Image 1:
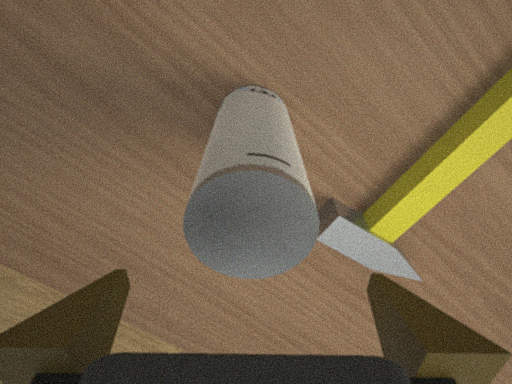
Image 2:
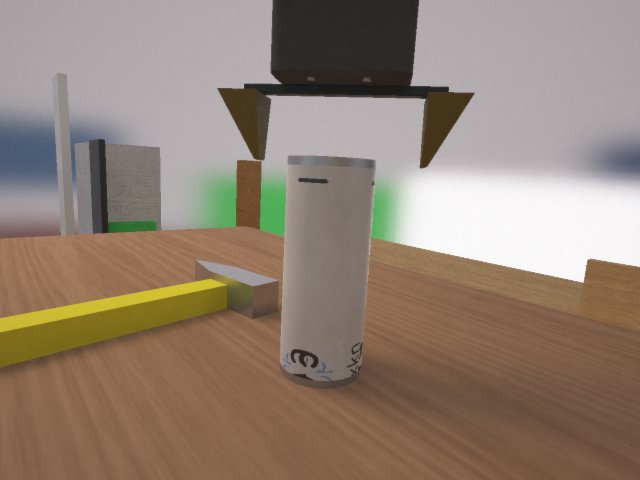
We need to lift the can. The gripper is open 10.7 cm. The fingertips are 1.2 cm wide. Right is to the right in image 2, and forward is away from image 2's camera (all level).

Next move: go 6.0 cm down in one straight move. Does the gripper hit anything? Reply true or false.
true
